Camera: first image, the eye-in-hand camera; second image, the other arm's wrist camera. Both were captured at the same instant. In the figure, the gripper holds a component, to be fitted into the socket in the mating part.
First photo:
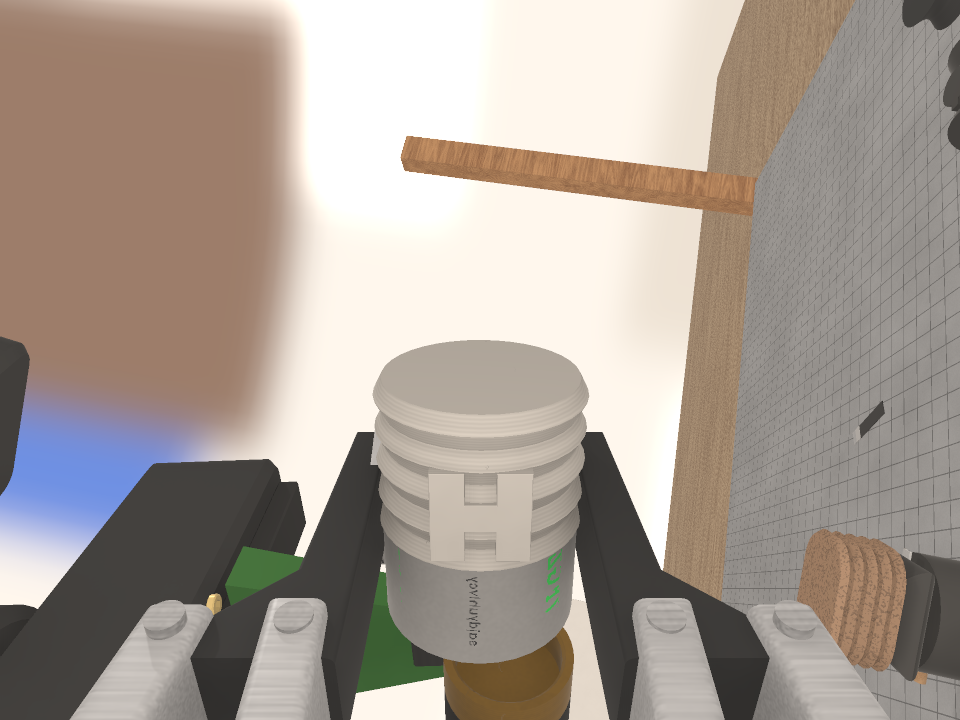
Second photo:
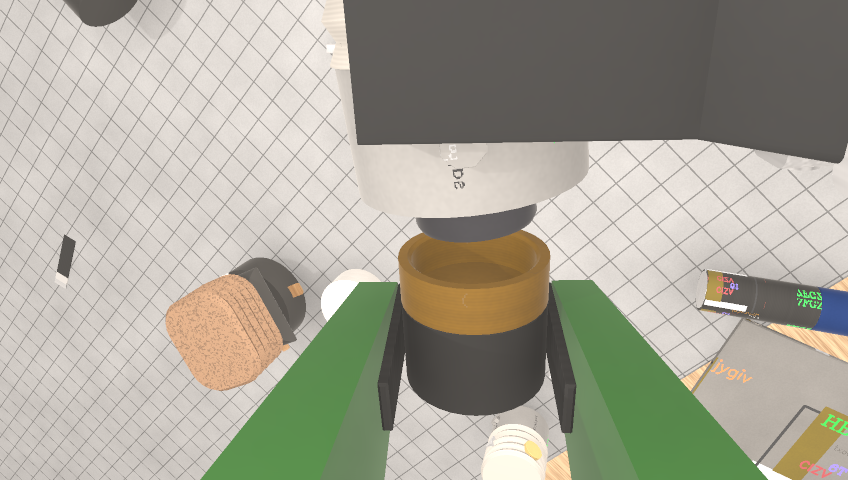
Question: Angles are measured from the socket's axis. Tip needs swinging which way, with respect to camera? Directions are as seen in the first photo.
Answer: Away from the camera.

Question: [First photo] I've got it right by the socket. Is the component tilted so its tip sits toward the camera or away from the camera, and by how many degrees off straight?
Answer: Tip toward the camera, 5°

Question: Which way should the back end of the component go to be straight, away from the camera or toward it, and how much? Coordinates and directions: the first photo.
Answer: Toward the camera, 5 degrees.

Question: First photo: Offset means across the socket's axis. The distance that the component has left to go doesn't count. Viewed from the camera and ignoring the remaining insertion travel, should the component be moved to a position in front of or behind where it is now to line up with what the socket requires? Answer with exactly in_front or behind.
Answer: behind

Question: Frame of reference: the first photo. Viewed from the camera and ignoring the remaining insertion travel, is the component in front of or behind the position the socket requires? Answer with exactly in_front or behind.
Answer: in_front

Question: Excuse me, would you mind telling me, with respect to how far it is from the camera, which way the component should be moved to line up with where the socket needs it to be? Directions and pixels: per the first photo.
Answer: Farther from the camera

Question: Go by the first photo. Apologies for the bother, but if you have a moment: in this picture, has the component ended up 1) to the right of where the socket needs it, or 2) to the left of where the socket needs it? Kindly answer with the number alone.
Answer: 2
